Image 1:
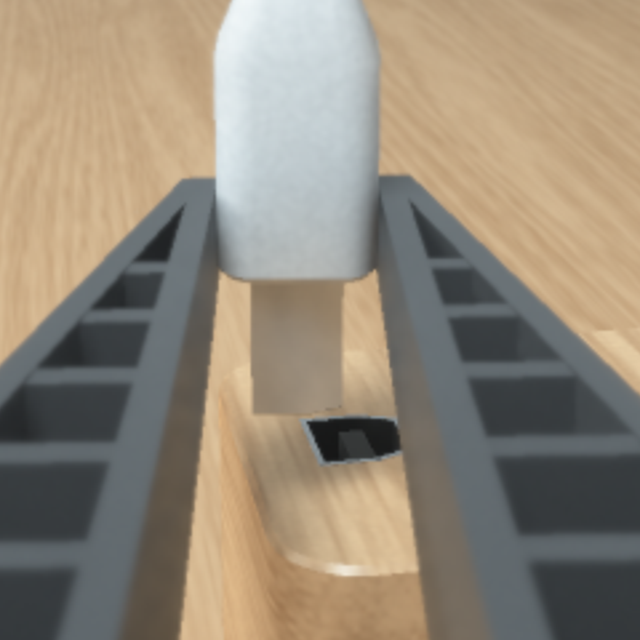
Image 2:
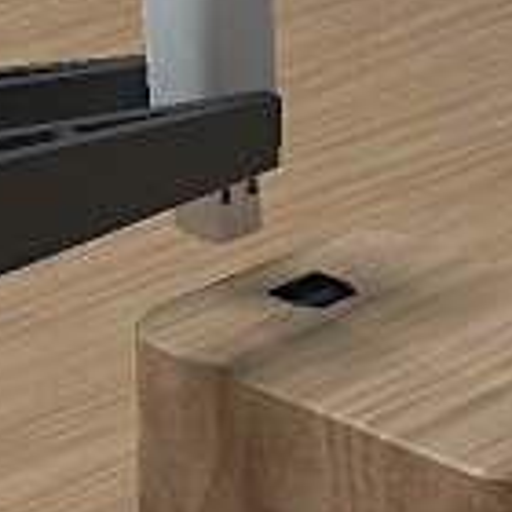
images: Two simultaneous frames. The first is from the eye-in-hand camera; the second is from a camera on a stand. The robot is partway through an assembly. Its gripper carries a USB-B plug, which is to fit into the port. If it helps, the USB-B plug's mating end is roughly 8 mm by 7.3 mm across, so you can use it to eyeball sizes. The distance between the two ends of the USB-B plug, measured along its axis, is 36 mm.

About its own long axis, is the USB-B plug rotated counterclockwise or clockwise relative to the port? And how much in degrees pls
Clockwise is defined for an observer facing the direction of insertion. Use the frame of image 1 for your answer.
clockwise, 10°
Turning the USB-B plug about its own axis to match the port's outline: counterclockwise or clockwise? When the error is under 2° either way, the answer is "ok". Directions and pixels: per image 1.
counterclockwise
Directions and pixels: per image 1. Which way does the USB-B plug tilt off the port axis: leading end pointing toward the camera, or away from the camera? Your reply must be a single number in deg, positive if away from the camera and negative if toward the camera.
5
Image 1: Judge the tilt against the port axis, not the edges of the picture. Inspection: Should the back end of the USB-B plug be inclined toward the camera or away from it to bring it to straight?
The back end should be inclined 5° away from the camera.
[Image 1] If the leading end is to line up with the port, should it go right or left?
right
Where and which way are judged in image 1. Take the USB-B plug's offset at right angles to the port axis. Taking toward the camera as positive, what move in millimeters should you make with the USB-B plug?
-9.0 mm
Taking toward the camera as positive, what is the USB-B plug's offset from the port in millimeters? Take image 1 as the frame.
9.0 mm
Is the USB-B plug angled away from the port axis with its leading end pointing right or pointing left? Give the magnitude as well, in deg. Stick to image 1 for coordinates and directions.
left, 1°
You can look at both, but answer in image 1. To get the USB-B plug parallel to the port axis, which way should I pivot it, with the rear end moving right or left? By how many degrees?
left, 1°
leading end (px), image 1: (296, 392)
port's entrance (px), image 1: (358, 437)
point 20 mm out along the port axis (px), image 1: (356, 219)
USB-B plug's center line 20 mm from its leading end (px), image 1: (297, 163)
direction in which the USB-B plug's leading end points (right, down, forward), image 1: [0.00, 0.97, 0.24]
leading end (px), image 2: (222, 227)
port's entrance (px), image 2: (315, 291)
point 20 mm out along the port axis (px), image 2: (316, 125)
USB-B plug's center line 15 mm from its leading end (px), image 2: (214, 104)
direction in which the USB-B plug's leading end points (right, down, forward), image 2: [0.05, 0.87, 0.49]
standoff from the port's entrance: 8.1 mm
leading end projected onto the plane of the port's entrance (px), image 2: (223, 294)
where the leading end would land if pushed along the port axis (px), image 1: (298, 485)
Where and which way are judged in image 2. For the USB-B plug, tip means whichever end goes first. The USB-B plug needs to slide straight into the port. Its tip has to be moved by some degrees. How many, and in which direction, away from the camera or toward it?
3 degrees, toward the camera.
